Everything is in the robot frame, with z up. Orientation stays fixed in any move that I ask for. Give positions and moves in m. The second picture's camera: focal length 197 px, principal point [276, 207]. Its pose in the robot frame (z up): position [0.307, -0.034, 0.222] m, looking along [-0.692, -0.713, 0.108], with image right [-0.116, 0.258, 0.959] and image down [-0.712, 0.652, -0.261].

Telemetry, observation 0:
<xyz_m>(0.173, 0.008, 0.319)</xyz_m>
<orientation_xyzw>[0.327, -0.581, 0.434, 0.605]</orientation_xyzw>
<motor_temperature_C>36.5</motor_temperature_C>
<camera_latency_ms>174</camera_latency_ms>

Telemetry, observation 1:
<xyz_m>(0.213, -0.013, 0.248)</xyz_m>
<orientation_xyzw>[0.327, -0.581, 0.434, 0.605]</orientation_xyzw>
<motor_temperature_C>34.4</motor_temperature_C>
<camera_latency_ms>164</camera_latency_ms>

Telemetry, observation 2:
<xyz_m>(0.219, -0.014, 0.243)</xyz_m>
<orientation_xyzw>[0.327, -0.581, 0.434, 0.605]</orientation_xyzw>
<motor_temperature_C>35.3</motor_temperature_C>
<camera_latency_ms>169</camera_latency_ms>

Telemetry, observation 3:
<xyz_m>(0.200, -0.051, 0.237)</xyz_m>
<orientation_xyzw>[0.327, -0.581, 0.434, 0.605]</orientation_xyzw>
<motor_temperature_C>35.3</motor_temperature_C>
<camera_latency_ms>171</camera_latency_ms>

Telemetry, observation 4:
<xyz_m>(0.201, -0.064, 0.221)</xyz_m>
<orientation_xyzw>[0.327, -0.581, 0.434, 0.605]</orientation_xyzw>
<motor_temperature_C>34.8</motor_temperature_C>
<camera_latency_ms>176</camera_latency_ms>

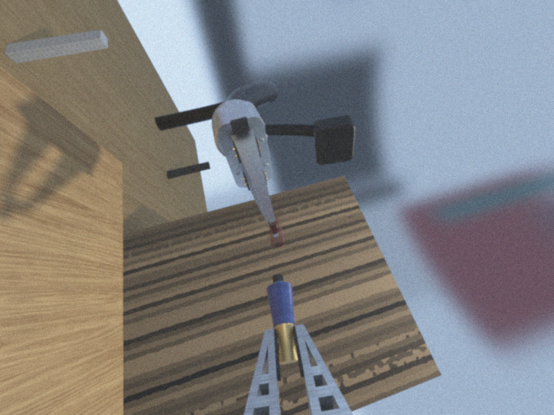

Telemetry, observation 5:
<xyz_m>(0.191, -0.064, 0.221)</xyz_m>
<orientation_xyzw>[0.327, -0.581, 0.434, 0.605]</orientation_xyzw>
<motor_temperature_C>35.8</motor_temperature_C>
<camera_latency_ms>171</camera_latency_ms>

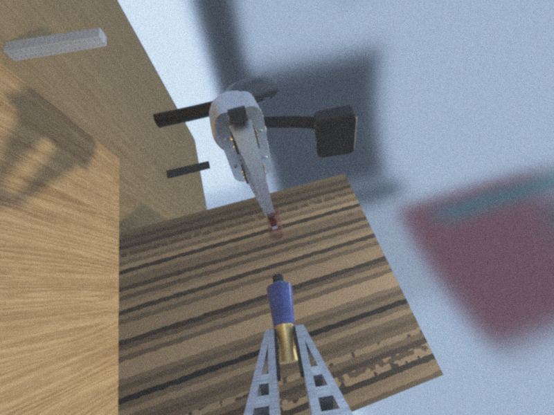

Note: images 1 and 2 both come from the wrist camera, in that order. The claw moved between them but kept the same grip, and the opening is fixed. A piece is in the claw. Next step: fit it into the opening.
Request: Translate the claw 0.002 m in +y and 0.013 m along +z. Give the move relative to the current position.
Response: (0.000, 0.002, 0.013)
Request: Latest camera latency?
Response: 171 ms
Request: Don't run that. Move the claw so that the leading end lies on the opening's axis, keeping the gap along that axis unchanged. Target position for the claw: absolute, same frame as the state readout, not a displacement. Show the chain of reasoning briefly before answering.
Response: Now at (0.191, -0.064, 0.221)
Move by (0.003, 0.000, 0.003)
x: 0.191 + 0.003 = 0.194
y: -0.064 + 0.000 = -0.064
z: 0.221 + 0.003 = 0.224
Answer: (0.194, -0.064, 0.224)
